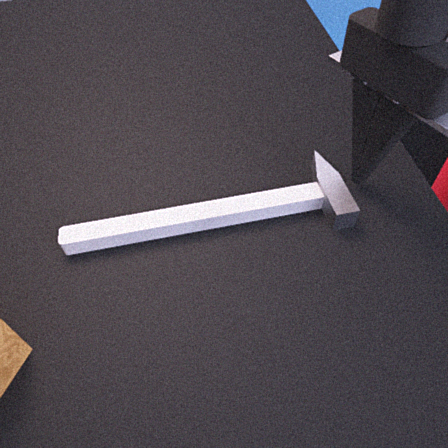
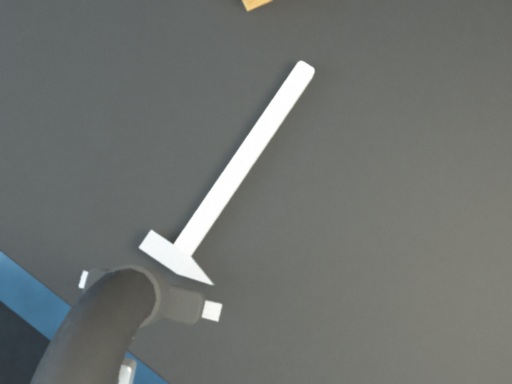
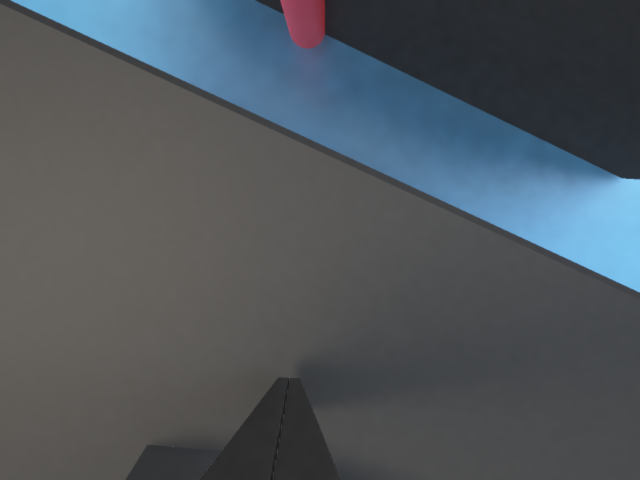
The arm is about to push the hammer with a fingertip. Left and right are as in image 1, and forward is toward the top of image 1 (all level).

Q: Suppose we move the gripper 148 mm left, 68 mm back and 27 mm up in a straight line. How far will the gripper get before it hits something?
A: About 18 mm
